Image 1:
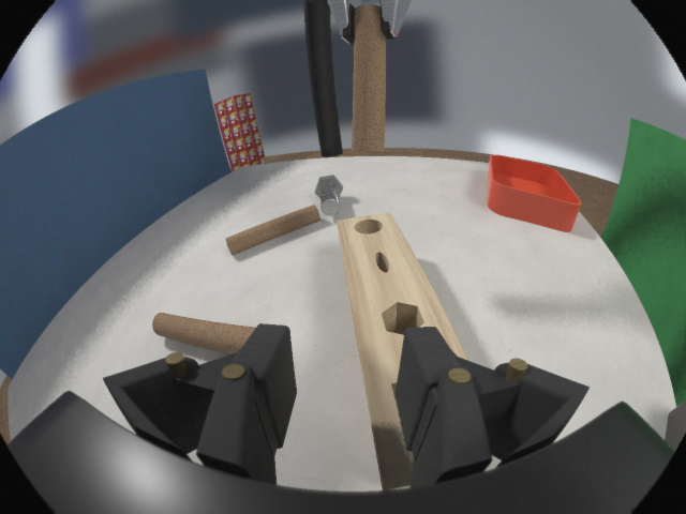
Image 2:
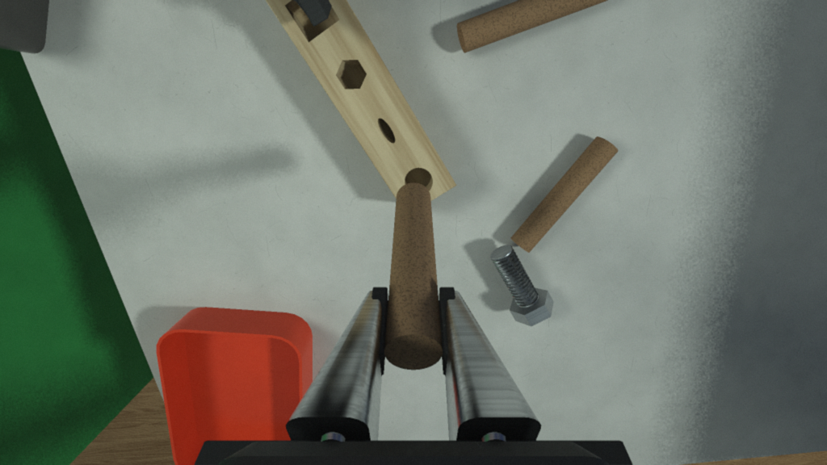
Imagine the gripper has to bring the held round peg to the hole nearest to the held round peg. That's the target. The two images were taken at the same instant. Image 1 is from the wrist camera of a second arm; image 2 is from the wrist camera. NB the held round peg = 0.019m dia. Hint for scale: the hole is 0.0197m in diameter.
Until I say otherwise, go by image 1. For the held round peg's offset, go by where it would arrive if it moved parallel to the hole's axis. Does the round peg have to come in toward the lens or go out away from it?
out

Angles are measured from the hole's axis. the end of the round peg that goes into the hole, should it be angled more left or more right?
right

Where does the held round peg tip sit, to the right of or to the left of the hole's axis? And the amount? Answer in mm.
4 mm right

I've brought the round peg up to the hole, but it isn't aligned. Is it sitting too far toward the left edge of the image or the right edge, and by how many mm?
The right edge, 4 mm

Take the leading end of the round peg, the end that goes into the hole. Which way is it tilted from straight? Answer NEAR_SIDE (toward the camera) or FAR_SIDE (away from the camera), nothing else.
NEAR_SIDE
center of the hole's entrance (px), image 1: (368, 226)
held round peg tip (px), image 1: (367, 151)
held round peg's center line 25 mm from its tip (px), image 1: (369, 111)
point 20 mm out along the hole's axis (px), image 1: (366, 199)
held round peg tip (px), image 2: (413, 198)
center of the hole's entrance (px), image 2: (418, 182)
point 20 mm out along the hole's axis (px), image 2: (419, 187)
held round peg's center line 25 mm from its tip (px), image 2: (413, 223)
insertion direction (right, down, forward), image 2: [-0.02, -0.31, 0.95]
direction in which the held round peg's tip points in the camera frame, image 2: [0.00, -0.59, 0.81]
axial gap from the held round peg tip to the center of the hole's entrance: 52 mm
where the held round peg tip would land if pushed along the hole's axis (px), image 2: (412, 181)
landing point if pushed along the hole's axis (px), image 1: (374, 227)
